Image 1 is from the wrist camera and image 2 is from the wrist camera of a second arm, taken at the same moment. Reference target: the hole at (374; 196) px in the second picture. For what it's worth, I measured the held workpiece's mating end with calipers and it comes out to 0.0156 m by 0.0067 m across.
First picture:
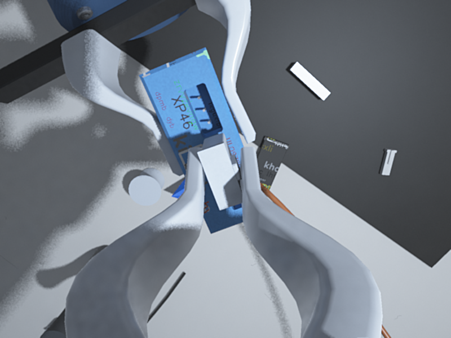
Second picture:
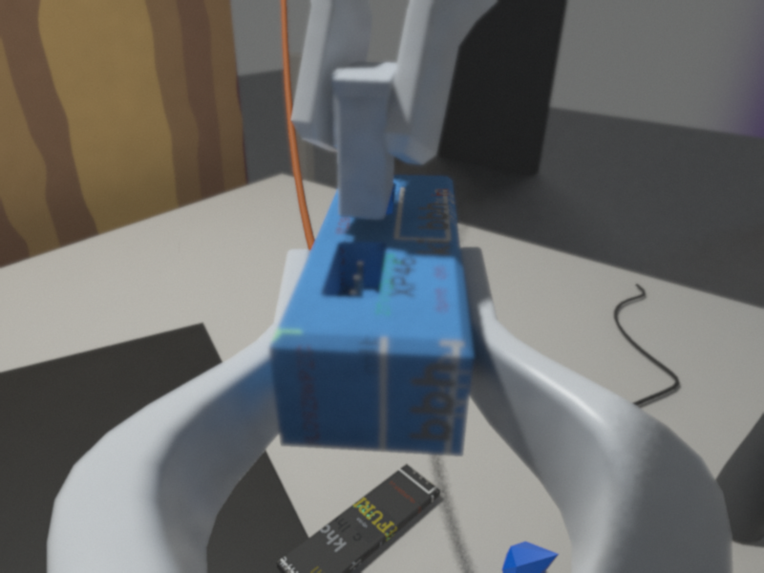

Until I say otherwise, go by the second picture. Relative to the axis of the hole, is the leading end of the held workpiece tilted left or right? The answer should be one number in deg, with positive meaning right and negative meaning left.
-1

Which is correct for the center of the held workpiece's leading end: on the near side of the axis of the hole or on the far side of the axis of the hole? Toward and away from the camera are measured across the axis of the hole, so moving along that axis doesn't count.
Near side

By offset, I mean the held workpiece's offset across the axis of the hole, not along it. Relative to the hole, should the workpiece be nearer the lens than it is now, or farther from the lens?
Farther

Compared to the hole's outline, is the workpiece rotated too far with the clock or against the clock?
with

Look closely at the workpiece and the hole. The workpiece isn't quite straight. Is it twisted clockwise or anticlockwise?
clockwise

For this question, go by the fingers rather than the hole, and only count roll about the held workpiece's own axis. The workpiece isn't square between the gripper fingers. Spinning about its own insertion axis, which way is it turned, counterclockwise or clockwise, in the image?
counterclockwise
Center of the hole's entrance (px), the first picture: [234, 186]
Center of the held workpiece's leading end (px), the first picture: [222, 158]
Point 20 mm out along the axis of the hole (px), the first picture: [238, 210]
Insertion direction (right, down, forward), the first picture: [-0.03, -0.29, 0.96]
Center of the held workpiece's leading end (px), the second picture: [367, 200]
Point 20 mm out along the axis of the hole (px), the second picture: [373, 78]
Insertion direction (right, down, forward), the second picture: [0.00, 0.87, 0.49]
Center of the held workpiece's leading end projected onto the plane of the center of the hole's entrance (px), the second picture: [368, 222]
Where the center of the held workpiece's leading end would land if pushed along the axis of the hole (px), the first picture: [221, 155]

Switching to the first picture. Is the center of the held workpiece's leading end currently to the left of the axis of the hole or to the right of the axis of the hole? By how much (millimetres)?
Left, 3.0 mm
